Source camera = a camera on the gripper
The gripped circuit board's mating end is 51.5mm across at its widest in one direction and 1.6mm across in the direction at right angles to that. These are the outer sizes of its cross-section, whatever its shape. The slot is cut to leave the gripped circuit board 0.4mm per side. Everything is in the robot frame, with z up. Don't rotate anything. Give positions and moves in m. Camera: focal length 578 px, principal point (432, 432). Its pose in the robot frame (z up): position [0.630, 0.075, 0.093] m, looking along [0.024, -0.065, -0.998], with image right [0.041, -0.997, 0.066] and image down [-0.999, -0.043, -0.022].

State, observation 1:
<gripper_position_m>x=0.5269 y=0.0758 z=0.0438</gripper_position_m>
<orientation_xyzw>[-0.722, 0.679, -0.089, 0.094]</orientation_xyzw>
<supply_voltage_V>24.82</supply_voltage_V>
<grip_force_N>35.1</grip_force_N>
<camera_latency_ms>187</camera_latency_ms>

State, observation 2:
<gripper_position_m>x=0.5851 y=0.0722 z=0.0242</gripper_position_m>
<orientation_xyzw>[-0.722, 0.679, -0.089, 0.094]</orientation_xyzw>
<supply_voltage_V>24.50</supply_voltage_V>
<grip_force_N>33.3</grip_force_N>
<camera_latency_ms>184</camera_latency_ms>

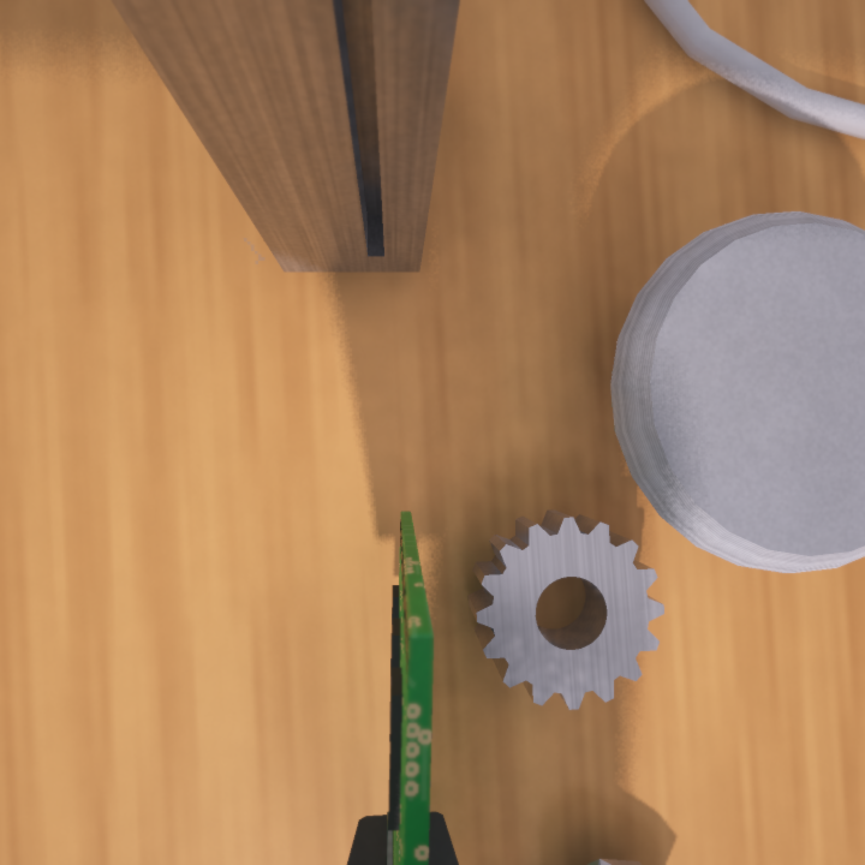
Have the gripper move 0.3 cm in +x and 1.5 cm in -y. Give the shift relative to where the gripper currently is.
x=0.0030 y=-0.0150 z=0.0000

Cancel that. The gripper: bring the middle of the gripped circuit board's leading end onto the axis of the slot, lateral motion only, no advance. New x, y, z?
x=0.5849 y=0.0758 z=0.0302
